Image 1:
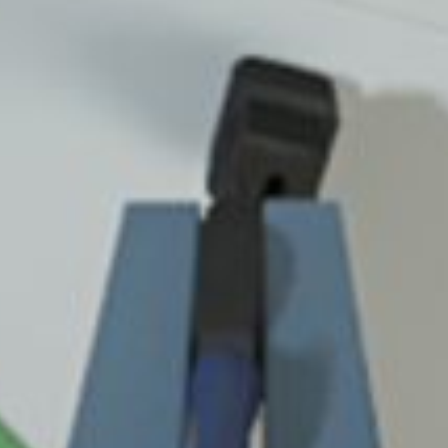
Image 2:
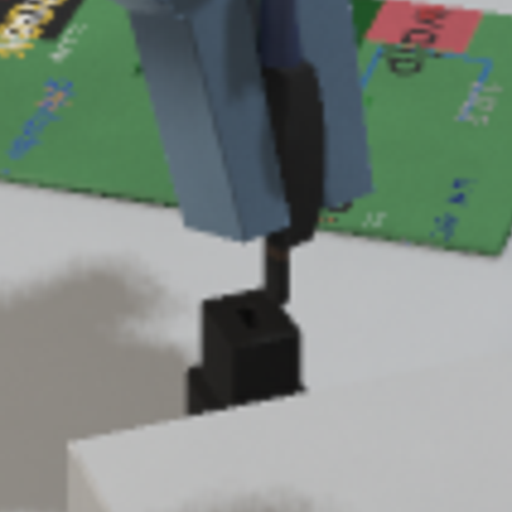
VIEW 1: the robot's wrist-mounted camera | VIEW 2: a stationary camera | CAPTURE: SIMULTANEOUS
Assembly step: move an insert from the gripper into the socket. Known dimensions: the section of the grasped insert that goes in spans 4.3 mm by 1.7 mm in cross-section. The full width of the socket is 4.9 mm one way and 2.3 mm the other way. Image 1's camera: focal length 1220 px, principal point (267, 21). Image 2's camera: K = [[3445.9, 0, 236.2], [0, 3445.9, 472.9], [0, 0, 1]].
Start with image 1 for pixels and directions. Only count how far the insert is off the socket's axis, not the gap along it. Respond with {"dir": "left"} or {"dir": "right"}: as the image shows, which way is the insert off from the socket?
{"dir": "left"}
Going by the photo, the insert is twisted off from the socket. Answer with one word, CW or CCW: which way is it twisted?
CCW
